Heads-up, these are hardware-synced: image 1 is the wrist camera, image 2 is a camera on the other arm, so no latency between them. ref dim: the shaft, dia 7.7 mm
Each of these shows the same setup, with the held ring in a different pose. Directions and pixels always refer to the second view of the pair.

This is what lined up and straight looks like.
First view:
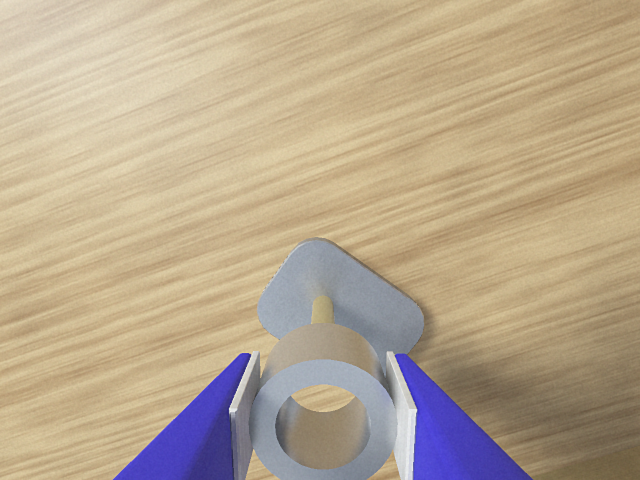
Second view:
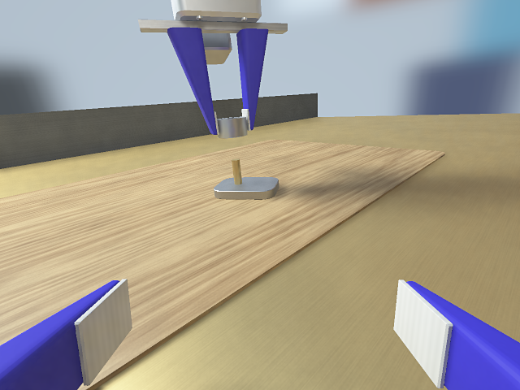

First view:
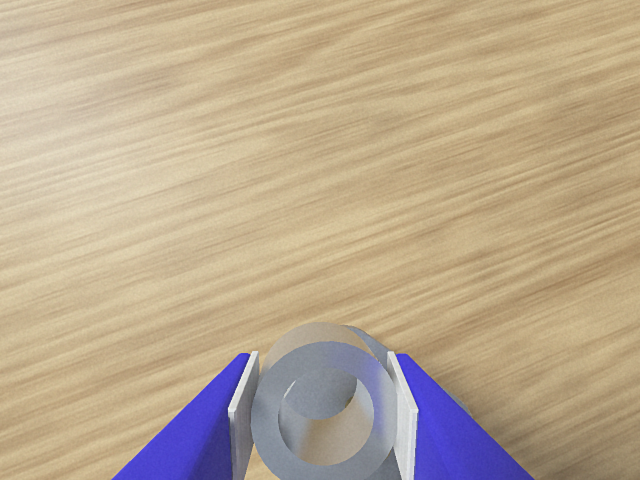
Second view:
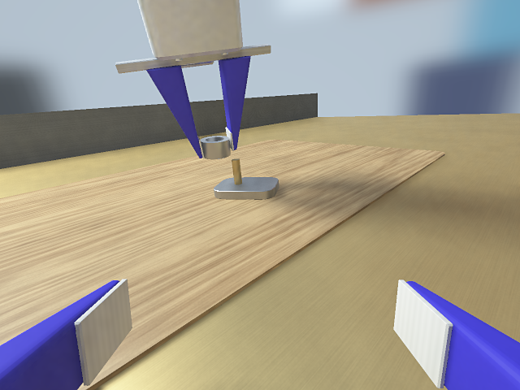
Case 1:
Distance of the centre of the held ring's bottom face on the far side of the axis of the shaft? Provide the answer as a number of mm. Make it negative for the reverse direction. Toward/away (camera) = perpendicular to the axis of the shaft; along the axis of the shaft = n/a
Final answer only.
13

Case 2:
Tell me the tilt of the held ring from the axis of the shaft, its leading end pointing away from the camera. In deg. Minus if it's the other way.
6

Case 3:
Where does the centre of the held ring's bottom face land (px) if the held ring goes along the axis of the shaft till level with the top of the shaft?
[217, 158]

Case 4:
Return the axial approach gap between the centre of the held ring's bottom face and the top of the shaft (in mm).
4 mm

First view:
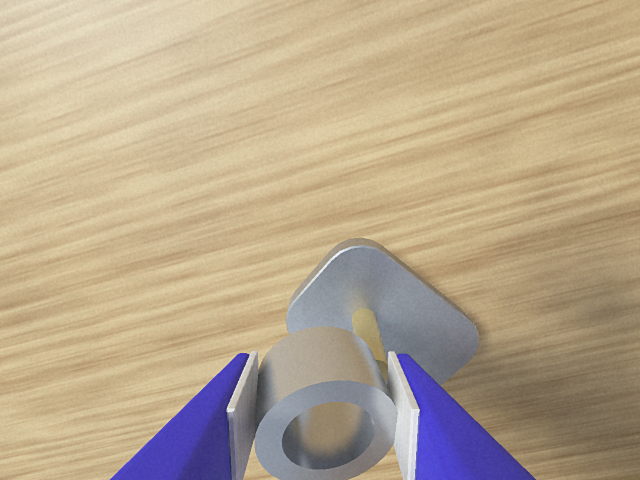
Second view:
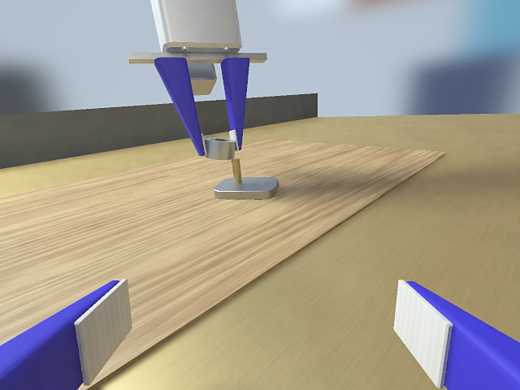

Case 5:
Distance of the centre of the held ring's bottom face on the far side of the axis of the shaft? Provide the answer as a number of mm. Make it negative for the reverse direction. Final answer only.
-1

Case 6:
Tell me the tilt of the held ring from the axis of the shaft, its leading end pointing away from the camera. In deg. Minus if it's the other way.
0

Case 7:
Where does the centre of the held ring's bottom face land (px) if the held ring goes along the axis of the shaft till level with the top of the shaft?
[220, 161]

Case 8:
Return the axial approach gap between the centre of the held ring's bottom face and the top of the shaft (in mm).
4 mm

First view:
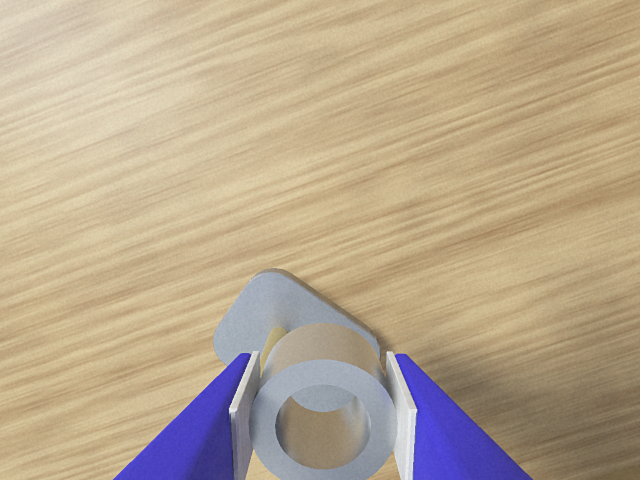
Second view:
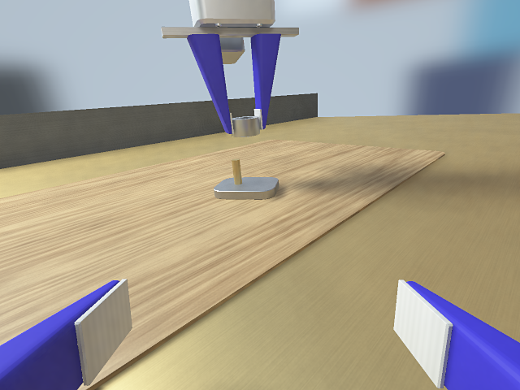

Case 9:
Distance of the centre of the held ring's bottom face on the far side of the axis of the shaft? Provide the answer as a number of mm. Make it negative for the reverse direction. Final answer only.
14

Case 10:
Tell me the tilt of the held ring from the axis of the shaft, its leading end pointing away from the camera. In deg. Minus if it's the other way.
2

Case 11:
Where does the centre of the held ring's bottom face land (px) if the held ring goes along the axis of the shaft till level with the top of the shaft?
[248, 155]

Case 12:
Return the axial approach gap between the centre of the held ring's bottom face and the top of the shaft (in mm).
20 mm

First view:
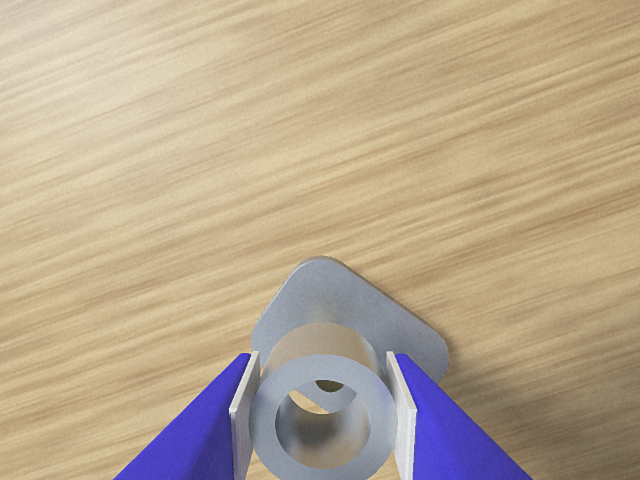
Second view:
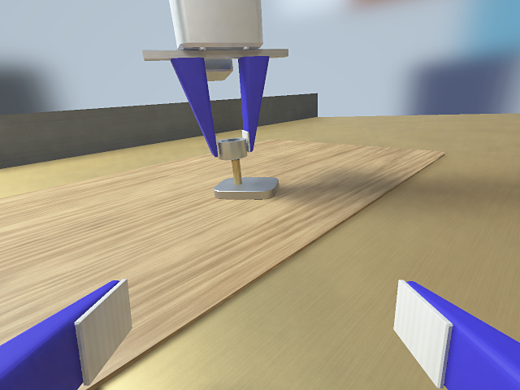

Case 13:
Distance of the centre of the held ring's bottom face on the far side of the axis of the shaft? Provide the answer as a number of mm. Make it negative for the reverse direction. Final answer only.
1

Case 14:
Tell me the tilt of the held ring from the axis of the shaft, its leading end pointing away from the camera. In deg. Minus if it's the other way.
0

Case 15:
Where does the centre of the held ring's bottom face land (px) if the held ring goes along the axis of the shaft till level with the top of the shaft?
[233, 159]

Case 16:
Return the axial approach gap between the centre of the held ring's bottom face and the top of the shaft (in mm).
3 mm

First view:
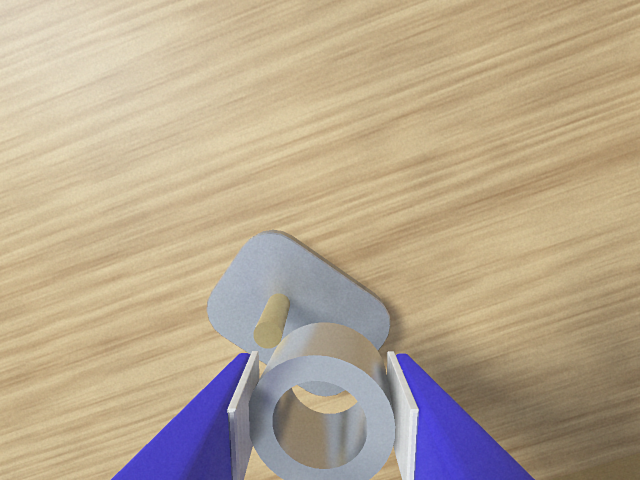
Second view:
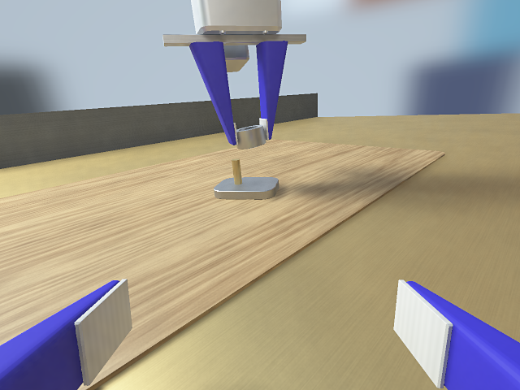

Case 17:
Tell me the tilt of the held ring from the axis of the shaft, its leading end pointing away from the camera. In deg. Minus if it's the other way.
1

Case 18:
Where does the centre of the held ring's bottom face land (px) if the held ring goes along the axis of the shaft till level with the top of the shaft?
[252, 157]

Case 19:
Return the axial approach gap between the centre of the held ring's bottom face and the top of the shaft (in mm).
12 mm
